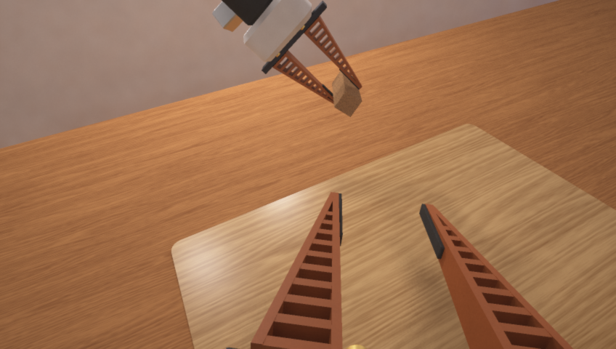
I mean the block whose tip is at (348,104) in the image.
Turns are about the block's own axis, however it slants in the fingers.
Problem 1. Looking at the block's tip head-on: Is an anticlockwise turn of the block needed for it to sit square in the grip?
No
